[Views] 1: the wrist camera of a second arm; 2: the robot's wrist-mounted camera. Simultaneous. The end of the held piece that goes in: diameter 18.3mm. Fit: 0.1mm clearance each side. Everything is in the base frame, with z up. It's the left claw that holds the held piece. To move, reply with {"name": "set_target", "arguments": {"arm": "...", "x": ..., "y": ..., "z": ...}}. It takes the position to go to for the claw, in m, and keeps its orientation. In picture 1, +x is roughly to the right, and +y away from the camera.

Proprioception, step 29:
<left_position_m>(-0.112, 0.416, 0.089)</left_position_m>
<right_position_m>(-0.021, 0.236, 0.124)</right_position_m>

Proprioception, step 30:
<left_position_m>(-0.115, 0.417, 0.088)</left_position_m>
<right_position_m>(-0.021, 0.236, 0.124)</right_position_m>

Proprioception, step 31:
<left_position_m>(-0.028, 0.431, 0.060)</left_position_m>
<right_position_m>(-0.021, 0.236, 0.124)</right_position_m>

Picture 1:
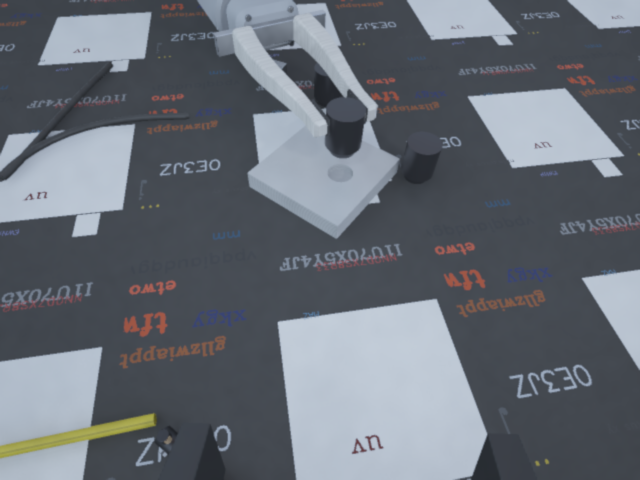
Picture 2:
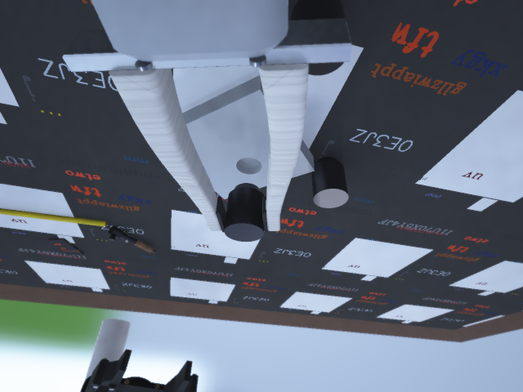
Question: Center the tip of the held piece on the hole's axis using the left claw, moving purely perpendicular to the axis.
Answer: {"name": "set_target", "arguments": {"arm": "left", "x": -0.028, "y": 0.431, "z": 0.060}}
